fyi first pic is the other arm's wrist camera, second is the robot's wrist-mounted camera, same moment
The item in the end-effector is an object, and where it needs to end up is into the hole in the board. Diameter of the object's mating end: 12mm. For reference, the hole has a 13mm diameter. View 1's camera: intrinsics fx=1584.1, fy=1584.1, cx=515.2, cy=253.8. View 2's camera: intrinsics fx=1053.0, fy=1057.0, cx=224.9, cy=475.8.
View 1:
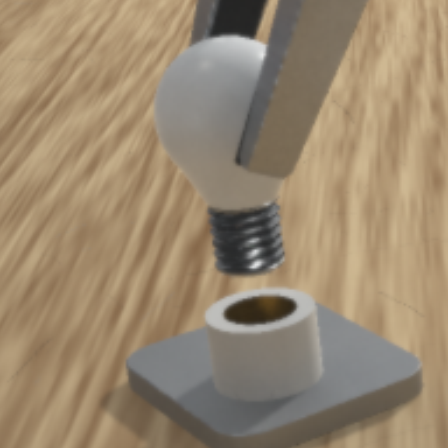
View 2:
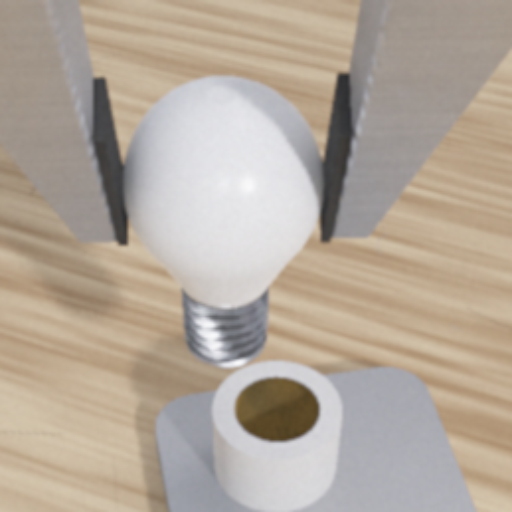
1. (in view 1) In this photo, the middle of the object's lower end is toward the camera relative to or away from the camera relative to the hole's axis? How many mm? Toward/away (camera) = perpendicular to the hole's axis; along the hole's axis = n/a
8 mm toward
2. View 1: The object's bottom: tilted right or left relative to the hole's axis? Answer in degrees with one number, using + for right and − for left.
0
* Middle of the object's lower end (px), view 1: [250, 264]
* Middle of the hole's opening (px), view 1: [260, 309]
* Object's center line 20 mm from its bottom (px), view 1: [236, 151]
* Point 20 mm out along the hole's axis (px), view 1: [246, 202]
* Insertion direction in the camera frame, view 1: [0.06, 0.93, 0.37]
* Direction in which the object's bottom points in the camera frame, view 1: [0.06, 0.93, 0.37]
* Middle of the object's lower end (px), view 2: [226, 339]
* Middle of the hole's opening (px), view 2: [277, 408]
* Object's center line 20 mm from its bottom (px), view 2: [224, 227]
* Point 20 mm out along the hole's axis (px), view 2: [281, 310]
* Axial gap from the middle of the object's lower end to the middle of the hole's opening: 12 mm
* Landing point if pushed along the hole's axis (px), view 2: [226, 394]
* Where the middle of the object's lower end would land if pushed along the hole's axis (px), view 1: [258, 328]
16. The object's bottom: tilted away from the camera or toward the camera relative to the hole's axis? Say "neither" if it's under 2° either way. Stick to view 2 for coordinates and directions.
neither
